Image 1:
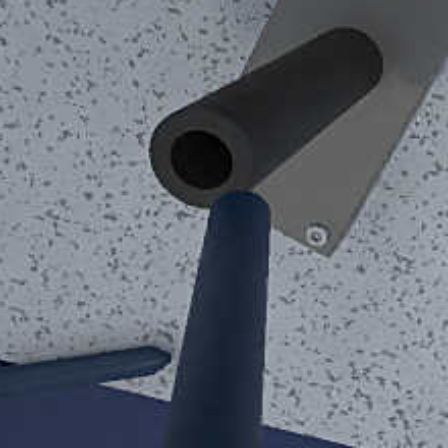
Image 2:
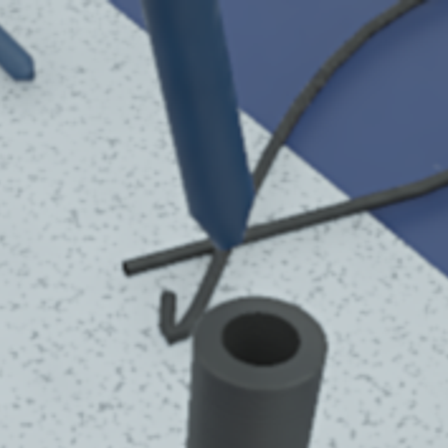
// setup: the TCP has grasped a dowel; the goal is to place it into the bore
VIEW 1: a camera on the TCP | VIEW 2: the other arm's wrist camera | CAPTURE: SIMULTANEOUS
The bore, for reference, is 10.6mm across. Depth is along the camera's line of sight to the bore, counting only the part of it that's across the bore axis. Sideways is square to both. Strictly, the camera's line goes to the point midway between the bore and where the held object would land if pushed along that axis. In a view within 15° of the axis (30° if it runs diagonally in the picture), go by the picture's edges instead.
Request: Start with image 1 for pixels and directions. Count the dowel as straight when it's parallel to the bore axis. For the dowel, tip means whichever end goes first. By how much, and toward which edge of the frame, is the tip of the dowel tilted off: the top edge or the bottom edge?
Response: 14° toward the top edge
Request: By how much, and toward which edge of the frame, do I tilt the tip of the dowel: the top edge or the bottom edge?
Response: 14° toward the bottom edge
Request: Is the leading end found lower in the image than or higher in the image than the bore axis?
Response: lower
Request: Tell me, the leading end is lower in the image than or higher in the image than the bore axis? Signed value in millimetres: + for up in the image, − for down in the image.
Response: -9
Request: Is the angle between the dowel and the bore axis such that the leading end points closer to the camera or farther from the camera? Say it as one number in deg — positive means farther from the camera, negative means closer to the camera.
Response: +16
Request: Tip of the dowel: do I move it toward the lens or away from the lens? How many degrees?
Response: Toward the lens, 16°
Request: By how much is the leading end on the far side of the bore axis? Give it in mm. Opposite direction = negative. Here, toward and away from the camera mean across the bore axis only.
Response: -5
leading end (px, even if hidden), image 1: [241, 203]
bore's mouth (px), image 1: [201, 160]
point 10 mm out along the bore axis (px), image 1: [170, 180]
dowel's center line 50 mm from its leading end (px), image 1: [220, 375]
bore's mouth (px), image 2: [260, 338]
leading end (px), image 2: [229, 244]
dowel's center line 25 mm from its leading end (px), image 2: [188, 44]
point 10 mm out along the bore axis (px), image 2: [268, 277]
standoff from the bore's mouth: 7 mm
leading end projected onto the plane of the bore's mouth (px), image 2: [225, 288]
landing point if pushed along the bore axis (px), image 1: [261, 187]
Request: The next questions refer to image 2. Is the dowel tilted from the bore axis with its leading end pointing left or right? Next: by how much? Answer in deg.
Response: right, 17°
